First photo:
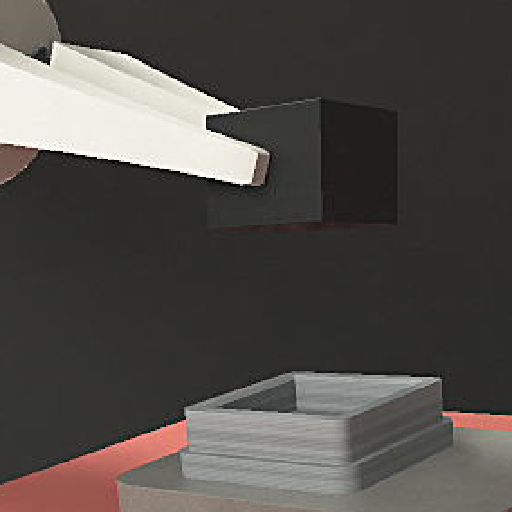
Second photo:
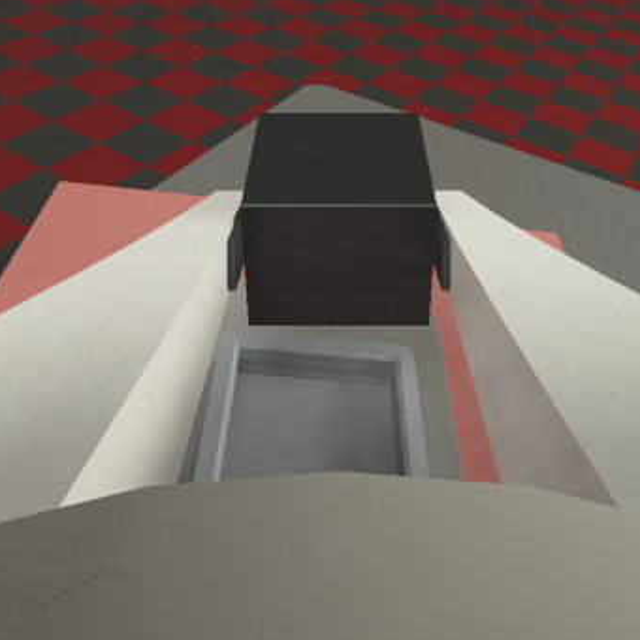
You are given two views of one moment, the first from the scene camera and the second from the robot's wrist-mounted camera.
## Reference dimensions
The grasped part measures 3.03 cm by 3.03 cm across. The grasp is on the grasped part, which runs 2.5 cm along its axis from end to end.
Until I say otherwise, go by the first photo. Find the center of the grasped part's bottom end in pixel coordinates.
(303, 227)
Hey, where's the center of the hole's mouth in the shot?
(313, 393)
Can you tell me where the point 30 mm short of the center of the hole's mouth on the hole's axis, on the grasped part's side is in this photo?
(303, 263)
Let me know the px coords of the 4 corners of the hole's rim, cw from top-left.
(205, 406), (294, 375), (420, 380), (335, 414)
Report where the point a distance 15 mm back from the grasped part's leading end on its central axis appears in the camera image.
(302, 158)
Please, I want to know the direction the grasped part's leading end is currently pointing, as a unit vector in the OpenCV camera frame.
[0.03, 0.99, 0.16]
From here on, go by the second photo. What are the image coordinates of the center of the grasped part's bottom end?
(338, 267)
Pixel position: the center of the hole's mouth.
(316, 416)
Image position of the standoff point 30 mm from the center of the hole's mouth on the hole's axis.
(333, 304)
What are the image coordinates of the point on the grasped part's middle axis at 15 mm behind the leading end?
(338, 200)
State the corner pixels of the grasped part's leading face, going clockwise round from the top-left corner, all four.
(264, 218), (412, 218), (429, 326), (248, 326)
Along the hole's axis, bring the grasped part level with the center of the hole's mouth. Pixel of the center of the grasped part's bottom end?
(315, 413)
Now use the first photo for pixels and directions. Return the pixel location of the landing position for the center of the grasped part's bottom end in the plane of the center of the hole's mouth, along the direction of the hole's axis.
(316, 393)
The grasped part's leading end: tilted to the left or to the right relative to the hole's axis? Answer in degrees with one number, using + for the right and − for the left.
-3
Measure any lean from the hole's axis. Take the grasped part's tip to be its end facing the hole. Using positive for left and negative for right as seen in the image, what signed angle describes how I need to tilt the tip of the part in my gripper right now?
-3°
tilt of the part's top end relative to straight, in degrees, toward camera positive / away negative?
-6°
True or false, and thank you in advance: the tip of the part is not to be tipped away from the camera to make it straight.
False
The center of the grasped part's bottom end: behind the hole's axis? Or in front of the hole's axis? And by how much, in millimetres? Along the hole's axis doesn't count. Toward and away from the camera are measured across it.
In front, 0.5 mm
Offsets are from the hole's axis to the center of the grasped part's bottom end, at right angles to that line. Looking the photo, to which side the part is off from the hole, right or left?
Right
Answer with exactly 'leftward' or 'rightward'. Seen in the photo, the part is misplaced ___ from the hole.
rightward
